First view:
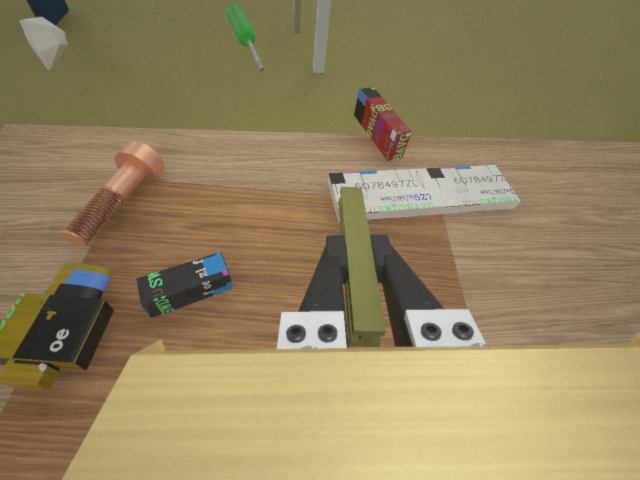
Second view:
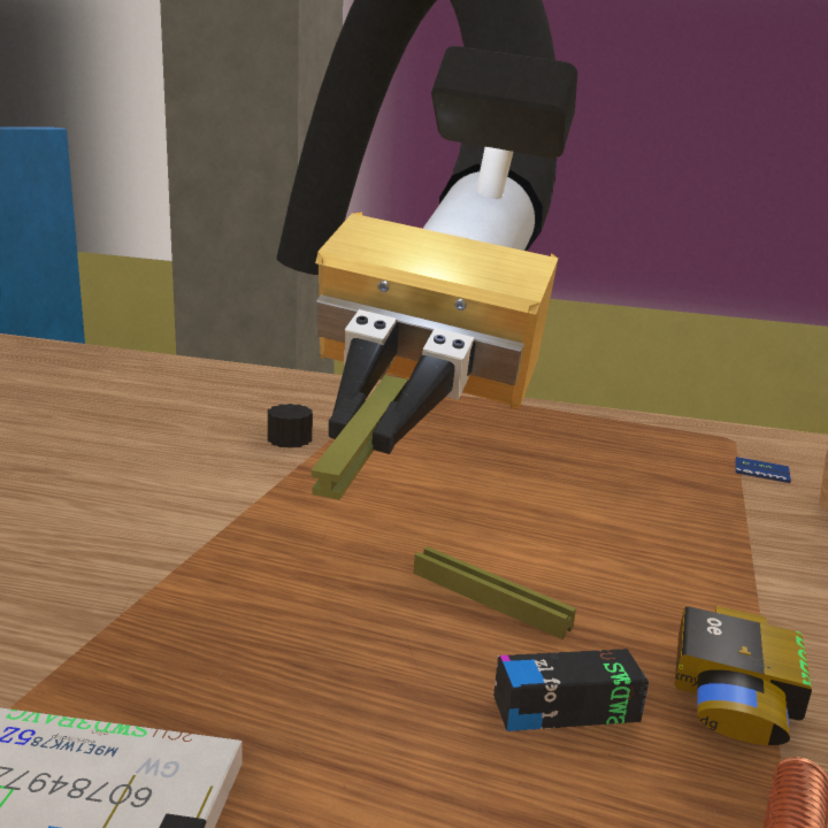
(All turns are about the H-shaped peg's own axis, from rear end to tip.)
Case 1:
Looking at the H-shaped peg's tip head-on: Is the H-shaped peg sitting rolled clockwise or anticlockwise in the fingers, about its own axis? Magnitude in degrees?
anticlockwise, 6°
